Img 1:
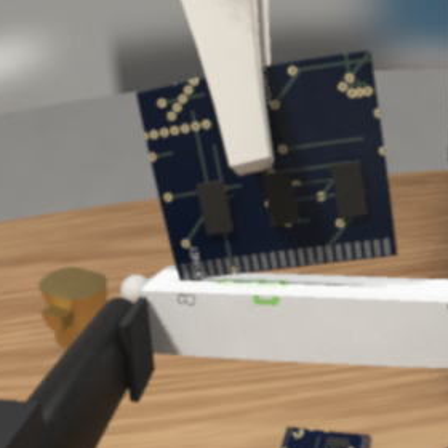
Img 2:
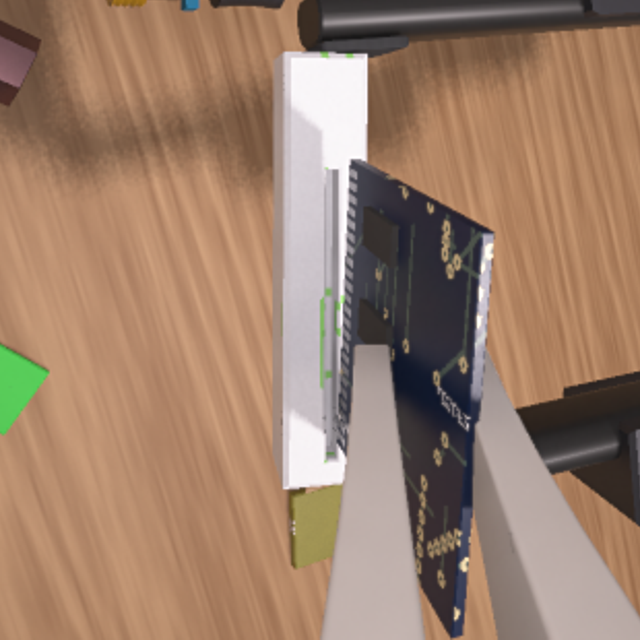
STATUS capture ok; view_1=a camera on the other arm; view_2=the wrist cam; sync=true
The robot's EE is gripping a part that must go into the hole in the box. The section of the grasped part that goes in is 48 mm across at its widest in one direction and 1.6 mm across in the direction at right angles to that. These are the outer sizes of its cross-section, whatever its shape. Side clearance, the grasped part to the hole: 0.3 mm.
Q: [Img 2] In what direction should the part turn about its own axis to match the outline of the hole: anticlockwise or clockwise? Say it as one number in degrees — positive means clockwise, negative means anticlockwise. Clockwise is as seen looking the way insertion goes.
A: 0.2
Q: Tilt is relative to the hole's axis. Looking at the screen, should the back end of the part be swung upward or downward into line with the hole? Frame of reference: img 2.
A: upward
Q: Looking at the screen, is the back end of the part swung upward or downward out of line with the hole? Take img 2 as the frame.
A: downward
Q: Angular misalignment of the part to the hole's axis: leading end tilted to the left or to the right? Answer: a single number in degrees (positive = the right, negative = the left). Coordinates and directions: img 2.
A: -6.7
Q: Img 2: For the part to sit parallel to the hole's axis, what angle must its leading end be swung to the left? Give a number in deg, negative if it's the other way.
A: -6.7
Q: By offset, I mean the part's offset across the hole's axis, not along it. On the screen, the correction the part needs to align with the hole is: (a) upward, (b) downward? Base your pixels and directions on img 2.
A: (b) downward
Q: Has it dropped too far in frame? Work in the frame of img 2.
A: No
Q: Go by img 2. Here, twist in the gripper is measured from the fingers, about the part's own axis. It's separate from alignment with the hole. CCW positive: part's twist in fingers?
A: -2.7°
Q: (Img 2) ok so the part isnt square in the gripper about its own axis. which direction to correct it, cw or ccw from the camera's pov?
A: ccw
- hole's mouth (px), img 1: [274, 282]
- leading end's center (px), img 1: [285, 267]
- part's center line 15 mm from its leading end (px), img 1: [272, 200]
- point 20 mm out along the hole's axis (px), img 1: [273, 191]
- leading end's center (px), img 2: [347, 304]
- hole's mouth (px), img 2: [332, 315]
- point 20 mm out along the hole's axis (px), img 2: [359, 349]
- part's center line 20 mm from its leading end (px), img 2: [394, 357]
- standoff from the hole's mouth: 4 mm
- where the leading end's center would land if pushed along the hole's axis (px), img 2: [342, 299]
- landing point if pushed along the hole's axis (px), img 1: [285, 284]
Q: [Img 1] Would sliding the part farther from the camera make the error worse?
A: No
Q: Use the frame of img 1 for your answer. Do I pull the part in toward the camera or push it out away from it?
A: Push it out away from the camera, 2 mm.
